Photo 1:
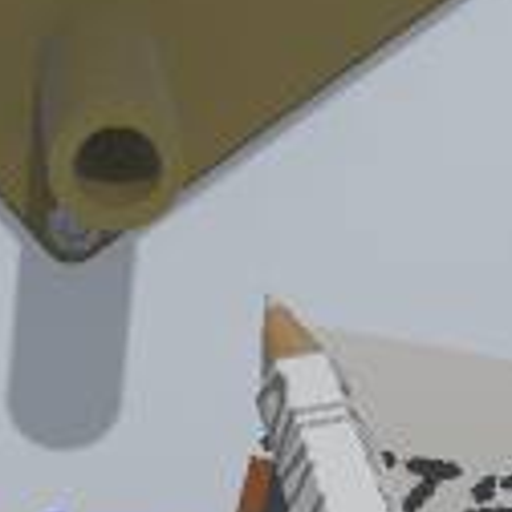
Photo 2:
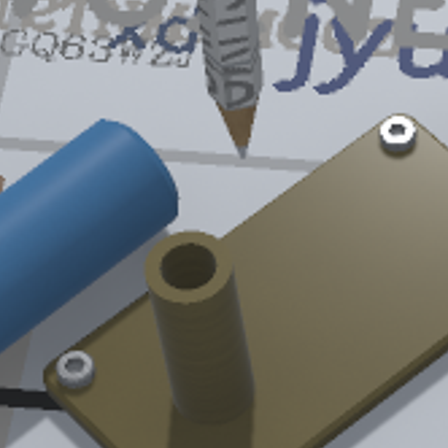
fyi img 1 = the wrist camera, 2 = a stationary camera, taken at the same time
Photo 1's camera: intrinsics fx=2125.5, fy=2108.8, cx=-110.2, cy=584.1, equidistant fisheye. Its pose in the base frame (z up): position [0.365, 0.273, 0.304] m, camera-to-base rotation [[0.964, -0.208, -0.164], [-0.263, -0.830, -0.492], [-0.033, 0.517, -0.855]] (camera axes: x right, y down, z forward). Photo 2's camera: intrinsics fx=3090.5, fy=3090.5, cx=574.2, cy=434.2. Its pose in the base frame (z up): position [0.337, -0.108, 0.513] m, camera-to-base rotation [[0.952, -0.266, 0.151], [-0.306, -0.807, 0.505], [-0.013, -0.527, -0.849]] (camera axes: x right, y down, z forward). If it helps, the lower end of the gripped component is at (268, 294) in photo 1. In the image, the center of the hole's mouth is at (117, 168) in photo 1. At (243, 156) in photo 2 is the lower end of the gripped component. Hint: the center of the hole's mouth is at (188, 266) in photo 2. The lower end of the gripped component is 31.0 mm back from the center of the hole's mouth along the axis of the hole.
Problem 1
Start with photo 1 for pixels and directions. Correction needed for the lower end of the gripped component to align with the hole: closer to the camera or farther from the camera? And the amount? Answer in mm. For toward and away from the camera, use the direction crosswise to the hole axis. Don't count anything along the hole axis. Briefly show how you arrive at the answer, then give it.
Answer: Photo 1: leading end at (268, 294), hole at (117, 168)
Photo 2: leading end at (243, 156), hole at (188, 266)
Let g be the gap along the axis, d the offset away from photo 1's camera, and s the offset to the right in photo 1
s ≈ 11.5 mm
In photo 1 it looks 14.2 mm out along the axis: 0.35 g + 0.94 d - 0.07 s = 14.2
In photo 2 it looks 15.3 mm out along the axis: 0.58 g - 0.81 d + 0.08 s = 15.3
Solving: g = 31.0 mm, d = 4.4 mm
=> closer, 4.4 mm

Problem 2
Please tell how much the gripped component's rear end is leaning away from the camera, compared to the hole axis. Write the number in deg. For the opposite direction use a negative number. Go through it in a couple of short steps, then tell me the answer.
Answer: If it were straight, the gripped component would be seen about 25° from end-on
It's seen about 29° from end-on
Its rear end leans 29 - 25 = 4° farther from the camera, so its leading end points closer to the camera
=> +4

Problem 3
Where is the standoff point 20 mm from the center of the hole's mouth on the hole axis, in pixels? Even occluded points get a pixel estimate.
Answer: (130, 237)

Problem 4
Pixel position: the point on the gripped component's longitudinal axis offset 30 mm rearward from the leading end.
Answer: (328, 459)

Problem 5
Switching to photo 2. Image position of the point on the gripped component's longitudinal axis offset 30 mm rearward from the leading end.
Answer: (231, 44)

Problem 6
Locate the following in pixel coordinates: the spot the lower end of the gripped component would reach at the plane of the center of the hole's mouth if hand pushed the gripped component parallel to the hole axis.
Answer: (262, 268)

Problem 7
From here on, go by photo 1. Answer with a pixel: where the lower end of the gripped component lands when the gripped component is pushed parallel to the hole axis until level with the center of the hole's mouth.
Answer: (232, 181)
